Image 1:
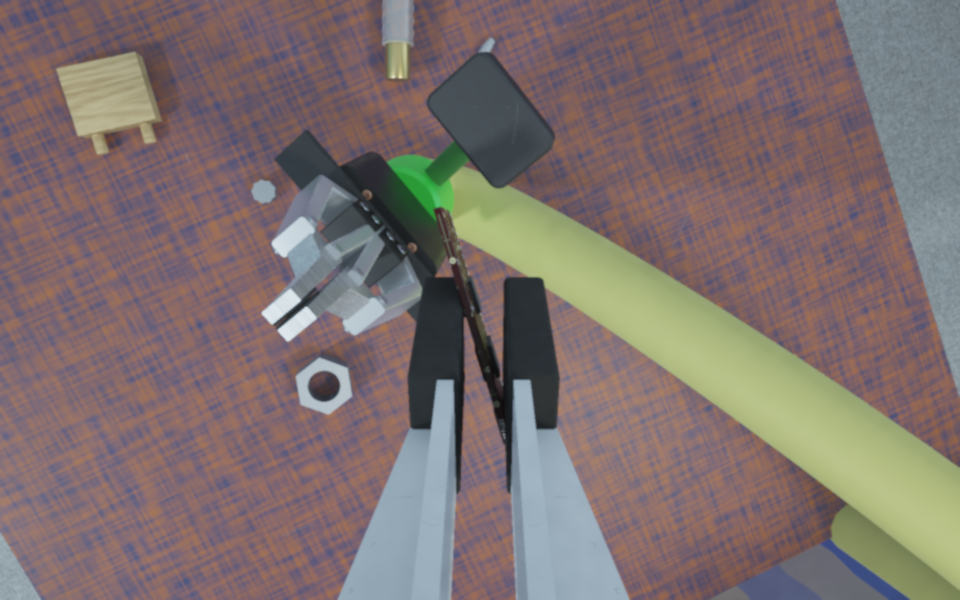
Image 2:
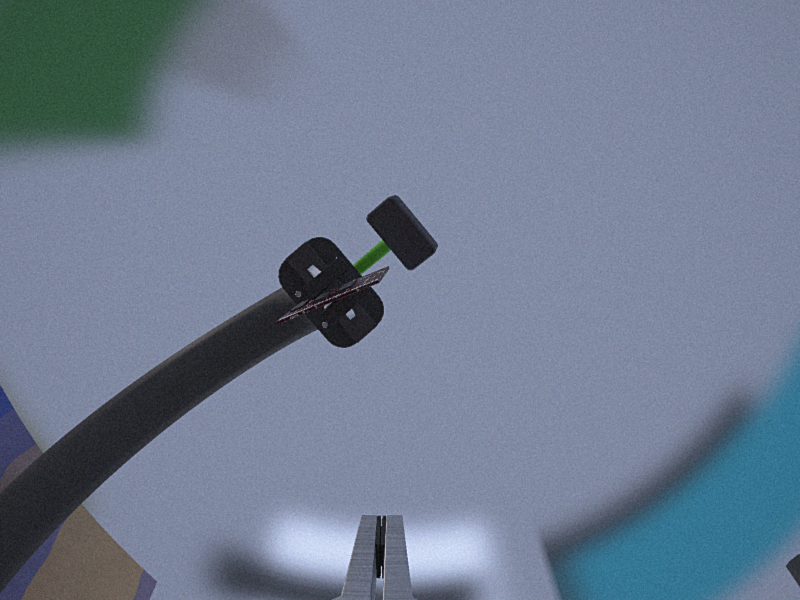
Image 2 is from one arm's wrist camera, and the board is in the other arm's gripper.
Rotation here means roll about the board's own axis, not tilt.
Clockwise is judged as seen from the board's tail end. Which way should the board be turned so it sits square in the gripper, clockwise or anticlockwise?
Clockwise
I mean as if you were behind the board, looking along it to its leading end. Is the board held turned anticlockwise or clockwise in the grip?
Anticlockwise
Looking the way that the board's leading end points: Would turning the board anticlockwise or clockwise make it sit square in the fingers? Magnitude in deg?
Clockwise, 17°
